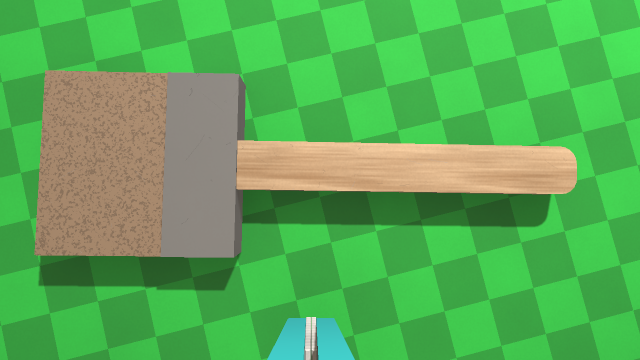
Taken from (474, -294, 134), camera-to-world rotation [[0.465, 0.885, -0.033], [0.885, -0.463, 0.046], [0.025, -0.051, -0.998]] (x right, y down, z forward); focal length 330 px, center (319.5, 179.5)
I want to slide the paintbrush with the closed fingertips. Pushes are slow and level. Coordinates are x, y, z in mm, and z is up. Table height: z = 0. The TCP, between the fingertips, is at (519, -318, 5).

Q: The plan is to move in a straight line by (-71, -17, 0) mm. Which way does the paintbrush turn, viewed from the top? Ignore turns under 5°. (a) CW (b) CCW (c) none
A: a
